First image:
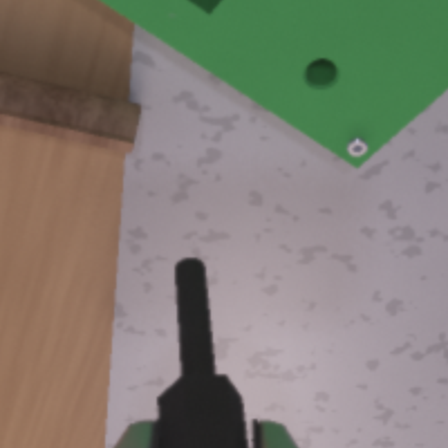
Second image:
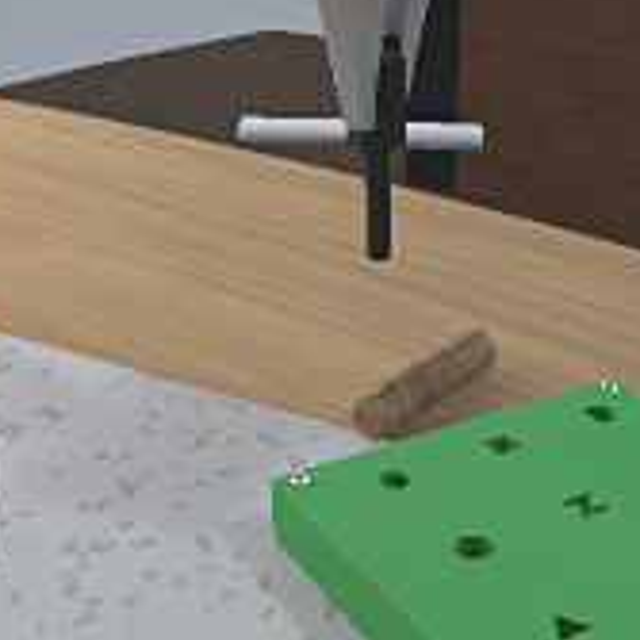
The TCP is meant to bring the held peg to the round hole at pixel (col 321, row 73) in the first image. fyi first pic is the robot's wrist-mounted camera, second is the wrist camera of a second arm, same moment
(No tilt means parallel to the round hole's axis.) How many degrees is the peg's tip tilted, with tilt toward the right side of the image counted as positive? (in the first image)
-5°
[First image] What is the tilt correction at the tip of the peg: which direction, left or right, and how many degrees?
Right, 5°
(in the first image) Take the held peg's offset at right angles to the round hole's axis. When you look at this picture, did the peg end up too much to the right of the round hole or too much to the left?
left
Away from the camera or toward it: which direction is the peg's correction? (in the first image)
Toward the camera.
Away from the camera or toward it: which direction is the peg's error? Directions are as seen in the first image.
Away from the camera.
